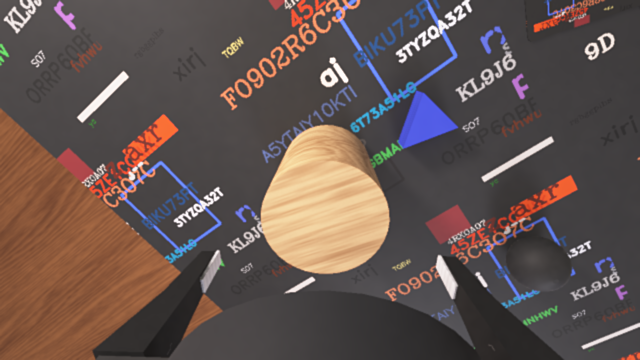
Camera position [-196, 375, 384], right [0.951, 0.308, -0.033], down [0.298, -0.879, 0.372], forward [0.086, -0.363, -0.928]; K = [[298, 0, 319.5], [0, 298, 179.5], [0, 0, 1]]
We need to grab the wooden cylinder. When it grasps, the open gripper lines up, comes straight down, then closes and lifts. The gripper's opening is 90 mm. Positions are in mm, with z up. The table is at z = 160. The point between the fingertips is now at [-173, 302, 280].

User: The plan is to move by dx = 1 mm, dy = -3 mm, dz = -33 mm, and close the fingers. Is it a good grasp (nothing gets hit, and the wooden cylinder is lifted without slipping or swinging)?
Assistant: No.

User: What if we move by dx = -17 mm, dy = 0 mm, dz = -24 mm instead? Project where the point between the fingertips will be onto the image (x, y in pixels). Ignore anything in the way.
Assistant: [295, 219]

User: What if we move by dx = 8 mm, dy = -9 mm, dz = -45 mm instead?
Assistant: [336, 226]

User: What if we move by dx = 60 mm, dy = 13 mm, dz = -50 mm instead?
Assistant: [434, 216]

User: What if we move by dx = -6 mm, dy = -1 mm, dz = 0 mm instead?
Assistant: [313, 256]
